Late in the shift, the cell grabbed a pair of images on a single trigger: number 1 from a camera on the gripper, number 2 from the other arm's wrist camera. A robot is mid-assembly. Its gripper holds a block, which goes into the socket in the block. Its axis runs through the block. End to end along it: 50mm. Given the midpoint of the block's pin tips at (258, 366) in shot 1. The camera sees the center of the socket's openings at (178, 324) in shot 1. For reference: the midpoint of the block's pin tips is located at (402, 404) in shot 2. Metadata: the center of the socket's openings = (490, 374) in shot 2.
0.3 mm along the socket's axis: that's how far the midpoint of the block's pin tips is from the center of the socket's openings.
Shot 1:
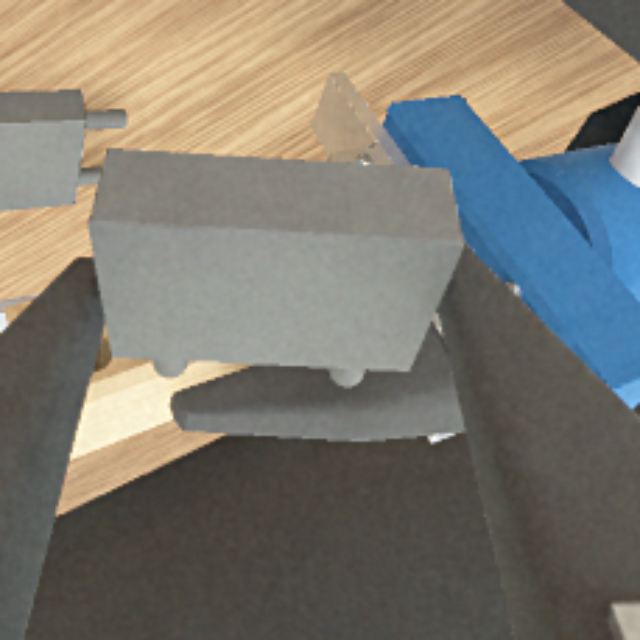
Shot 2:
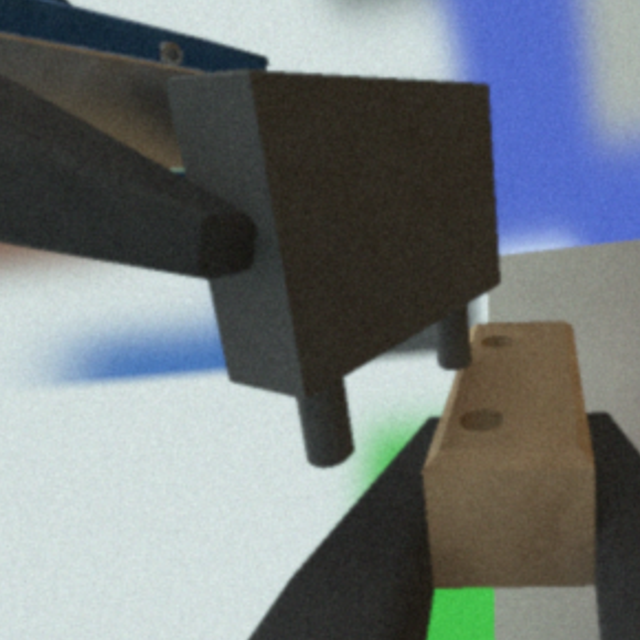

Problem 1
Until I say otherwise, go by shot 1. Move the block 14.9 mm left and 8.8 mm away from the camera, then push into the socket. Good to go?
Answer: Not yet. Roll the block 24° counterclockwise, as seen from its back end. Then make that move, and push it straight in.
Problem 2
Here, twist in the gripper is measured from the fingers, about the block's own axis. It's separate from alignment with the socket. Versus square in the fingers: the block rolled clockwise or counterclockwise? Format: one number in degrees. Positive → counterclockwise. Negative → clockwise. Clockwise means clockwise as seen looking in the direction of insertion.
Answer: -1
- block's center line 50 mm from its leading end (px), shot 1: (279, 194)
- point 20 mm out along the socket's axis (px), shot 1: (174, 264)
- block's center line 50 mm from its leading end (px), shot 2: (364, 82)
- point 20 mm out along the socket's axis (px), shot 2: (484, 269)
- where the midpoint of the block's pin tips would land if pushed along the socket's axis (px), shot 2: (402, 406)
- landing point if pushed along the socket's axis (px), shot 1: (258, 367)
